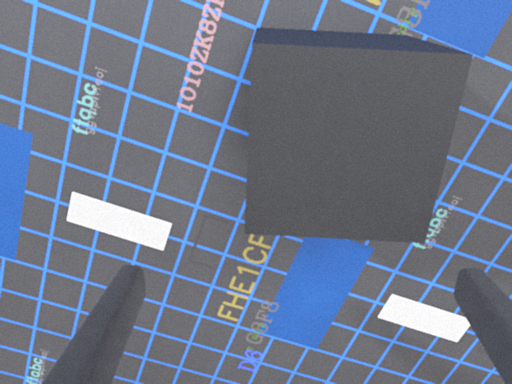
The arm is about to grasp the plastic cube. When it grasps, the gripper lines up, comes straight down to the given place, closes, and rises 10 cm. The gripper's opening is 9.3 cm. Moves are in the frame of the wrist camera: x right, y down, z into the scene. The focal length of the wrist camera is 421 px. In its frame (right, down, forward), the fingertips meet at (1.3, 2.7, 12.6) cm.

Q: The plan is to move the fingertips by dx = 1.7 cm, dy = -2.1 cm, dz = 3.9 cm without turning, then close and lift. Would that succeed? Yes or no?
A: No

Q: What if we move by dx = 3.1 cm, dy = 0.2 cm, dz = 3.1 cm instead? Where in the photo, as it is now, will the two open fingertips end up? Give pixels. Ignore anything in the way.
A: (248, 269) and (498, 270)
